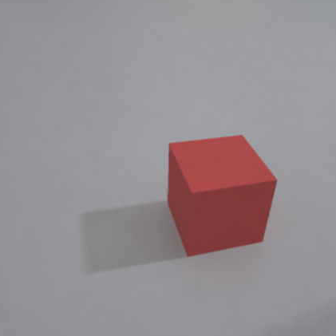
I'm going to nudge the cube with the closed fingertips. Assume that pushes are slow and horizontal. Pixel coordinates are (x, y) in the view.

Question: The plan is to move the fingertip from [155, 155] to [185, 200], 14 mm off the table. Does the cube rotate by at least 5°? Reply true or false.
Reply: true
